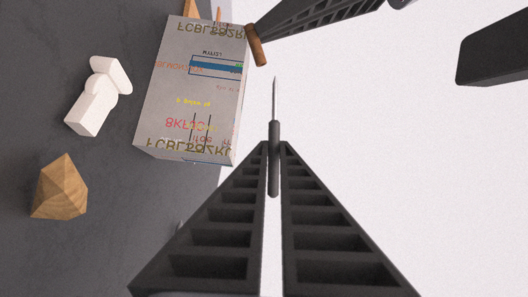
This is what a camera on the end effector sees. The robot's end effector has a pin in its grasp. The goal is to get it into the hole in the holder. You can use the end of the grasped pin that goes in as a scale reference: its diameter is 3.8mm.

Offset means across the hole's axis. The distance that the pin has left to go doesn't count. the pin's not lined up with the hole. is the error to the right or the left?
to the right
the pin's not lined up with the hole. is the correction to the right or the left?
to the left
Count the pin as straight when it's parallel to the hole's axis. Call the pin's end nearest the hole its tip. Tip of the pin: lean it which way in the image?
Left
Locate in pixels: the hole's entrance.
(261, 65)
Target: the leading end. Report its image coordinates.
(275, 75)
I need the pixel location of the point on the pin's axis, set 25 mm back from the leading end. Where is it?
(274, 113)
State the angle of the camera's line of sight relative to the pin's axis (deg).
77
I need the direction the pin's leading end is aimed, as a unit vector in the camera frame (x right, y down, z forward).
[0.01, -1.00, -0.09]
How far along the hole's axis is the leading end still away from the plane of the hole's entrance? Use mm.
10 mm
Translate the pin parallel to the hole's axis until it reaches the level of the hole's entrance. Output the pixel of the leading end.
(270, 61)
